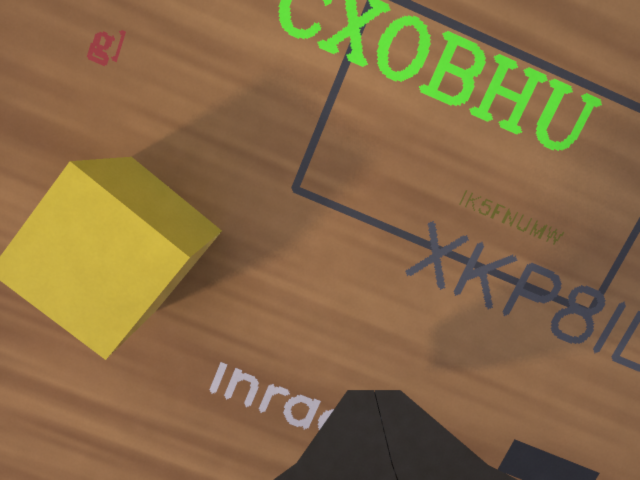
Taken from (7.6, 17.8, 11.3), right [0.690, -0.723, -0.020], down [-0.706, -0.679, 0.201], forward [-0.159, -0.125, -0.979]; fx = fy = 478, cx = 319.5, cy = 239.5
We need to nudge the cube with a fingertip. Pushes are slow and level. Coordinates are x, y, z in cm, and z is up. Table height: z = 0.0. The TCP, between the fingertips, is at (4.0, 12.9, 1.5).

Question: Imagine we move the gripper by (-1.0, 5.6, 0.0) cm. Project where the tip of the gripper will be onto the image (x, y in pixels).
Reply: (152, 275)

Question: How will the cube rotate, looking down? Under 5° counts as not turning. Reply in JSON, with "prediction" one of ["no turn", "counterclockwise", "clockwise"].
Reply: {"prediction": "no turn"}

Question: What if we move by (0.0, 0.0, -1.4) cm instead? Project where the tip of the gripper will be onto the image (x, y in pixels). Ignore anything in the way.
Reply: (368, 380)

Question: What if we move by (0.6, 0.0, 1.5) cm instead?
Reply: (402, 432)
